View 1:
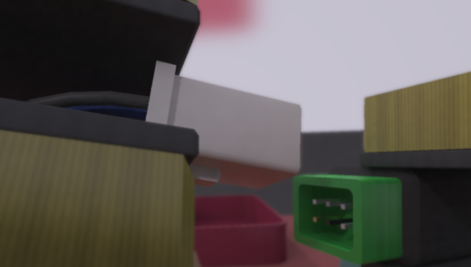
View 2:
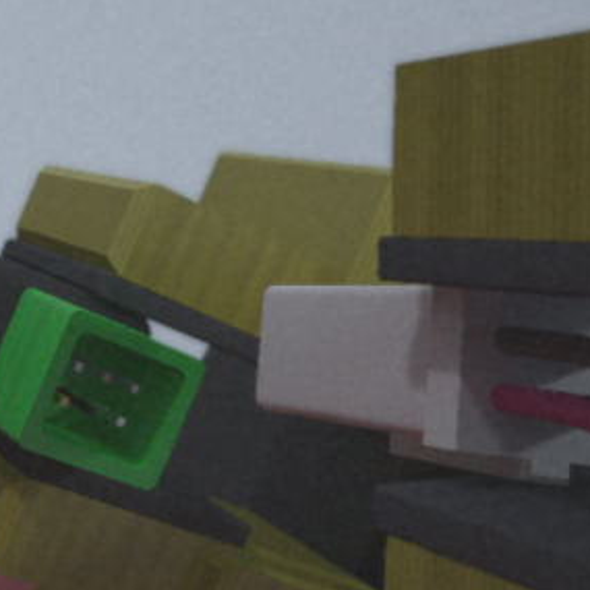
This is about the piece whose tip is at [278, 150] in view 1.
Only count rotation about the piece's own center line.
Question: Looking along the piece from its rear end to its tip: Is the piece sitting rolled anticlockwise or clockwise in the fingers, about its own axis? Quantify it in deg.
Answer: clockwise, 8 degrees
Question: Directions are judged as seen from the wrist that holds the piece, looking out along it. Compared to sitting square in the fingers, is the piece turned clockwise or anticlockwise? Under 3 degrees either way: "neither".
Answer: clockwise
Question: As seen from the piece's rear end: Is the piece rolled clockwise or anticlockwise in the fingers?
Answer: clockwise
